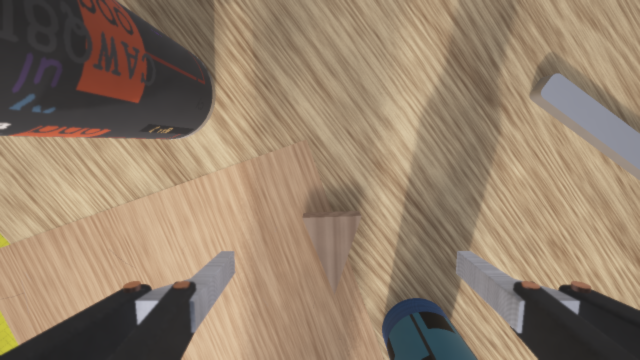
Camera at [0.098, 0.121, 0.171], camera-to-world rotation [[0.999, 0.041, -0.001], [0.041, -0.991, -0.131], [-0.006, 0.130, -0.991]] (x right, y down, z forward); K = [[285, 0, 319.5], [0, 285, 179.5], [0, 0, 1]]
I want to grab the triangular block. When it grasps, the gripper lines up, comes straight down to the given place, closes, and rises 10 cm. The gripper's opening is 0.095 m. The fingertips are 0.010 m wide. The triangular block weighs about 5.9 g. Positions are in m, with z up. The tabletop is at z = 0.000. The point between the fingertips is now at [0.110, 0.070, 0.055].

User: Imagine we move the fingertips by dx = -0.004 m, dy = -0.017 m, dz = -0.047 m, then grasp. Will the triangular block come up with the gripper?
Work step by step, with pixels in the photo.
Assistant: Open fingertips: [251, 257] and [409, 257]
Their height above the table: 0.008 m
Way in: clear.
The fingers overlap it by 0.004 m from their tips.
Width at the pads: 0.018 m
Once gripped, the pads press on it about 20° from head-on.
Weight: about 5.9 g
Center of mass: [332, 240], 0.010 m horizontally from the middle of where it's gripped
The pads can hold that.
Answer: Yes

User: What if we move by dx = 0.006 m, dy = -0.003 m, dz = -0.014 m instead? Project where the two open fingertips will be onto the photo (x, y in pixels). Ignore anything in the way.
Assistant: [256, 256] and [455, 256]

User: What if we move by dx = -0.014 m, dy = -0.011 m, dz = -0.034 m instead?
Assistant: [228, 254] and [400, 254]

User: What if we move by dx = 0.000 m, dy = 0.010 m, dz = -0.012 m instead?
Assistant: [242, 230] and [446, 230]

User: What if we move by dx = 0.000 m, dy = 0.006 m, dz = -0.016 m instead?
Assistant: [245, 236] and [441, 236]
